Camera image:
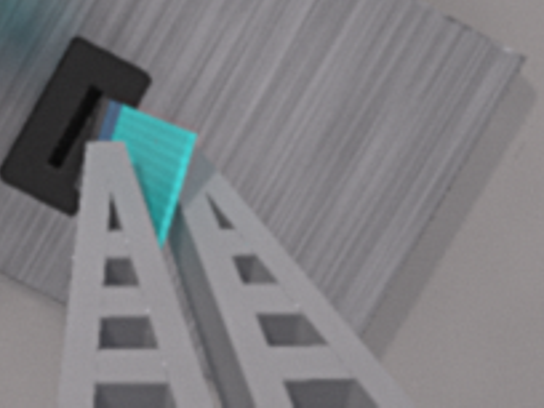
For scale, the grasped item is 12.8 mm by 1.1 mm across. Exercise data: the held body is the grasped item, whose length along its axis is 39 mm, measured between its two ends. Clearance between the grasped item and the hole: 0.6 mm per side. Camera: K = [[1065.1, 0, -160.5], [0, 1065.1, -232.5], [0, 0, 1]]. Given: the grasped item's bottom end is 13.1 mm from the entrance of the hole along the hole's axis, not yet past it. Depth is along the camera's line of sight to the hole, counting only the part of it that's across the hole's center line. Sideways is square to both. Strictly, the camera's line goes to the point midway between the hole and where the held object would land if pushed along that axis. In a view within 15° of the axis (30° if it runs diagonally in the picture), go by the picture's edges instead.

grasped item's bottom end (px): [93, 143]
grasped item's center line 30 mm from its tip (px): [152, 179]
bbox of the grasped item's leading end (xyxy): [74, 97, 111, 190]
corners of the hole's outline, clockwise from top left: [91, 86], [104, 92], [59, 171], [47, 164]
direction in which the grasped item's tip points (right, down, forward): [0.01, 0.21, 0.98]
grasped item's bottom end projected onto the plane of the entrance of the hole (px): [71, 106]
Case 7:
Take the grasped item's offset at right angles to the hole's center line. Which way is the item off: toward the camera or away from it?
Toward the camera, 3.4 mm.
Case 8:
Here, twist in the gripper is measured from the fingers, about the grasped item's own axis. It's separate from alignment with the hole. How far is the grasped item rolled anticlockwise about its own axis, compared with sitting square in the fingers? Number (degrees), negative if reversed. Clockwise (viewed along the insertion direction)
-22
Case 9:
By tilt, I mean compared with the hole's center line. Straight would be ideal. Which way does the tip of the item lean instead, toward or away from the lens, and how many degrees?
Away from the lens, 15°
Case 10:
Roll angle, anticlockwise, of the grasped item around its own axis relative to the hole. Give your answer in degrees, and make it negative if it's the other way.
+7
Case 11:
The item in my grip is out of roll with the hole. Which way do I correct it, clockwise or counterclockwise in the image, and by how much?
Clockwise, by 7°.
